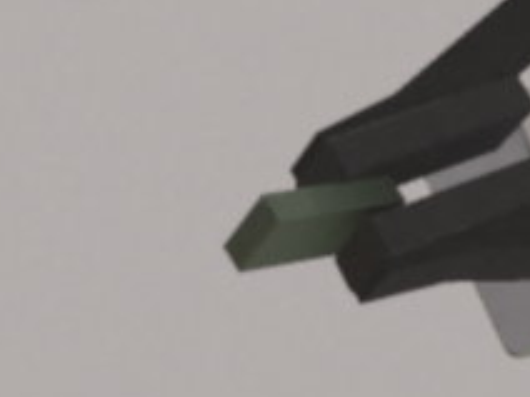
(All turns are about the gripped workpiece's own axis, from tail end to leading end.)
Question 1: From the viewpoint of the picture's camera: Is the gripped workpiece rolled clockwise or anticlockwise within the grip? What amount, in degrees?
anticlockwise, 10°
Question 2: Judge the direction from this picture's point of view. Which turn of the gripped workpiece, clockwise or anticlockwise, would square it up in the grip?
clockwise
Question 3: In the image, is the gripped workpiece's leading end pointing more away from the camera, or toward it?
toward
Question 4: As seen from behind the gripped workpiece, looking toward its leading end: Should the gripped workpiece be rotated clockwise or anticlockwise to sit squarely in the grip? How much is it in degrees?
anticlockwise, 10°
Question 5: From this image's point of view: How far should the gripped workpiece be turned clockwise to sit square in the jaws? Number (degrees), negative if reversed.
10
